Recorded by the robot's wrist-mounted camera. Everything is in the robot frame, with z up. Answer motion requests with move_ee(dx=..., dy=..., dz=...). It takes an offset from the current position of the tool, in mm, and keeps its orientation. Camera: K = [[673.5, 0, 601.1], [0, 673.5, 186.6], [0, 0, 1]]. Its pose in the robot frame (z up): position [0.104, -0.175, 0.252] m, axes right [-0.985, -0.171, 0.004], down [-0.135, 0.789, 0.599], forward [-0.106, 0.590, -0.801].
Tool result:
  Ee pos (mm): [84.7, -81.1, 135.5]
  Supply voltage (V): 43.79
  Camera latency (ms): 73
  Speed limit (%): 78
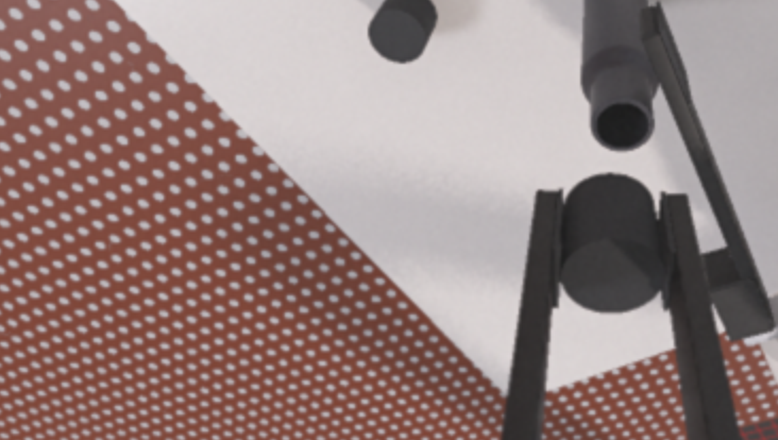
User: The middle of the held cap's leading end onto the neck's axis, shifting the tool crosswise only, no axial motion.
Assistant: move_ee(dx=-2.9, dy=-5.1, dz=0.0)
